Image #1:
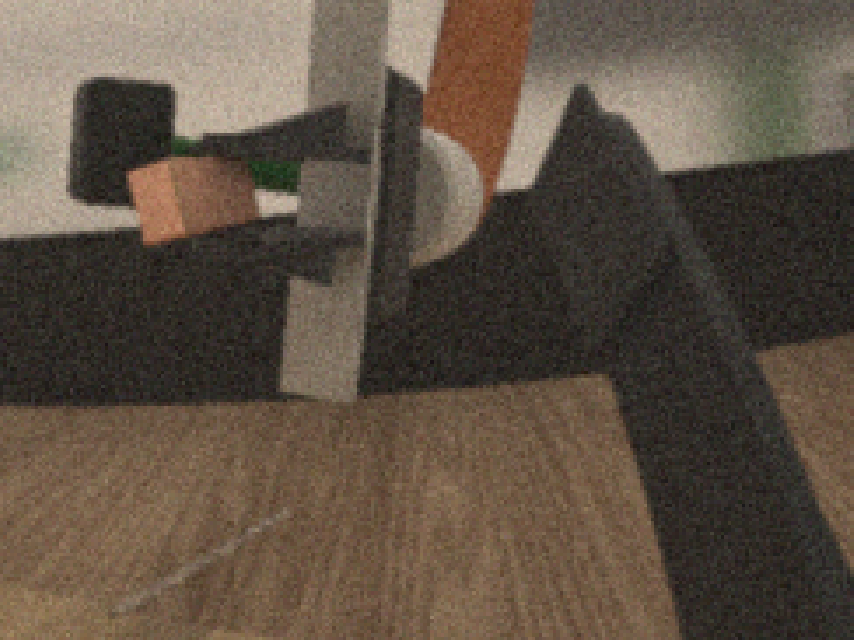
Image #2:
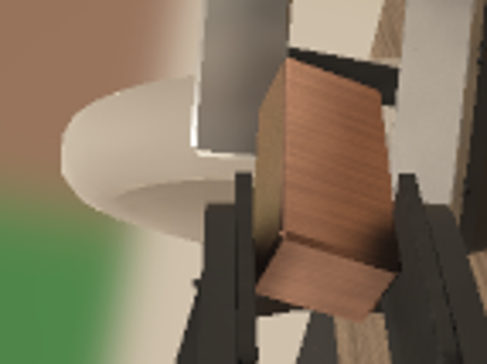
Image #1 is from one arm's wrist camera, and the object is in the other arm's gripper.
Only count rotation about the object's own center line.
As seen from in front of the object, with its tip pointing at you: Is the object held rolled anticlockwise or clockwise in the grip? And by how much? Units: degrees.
20° anticlockwise
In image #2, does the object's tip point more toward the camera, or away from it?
Away
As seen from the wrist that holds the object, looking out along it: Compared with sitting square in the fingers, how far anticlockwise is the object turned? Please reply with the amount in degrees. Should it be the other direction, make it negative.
-20
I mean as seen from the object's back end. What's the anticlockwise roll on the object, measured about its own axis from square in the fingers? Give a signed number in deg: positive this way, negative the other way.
-20
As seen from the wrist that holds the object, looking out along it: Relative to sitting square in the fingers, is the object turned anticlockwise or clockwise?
Clockwise
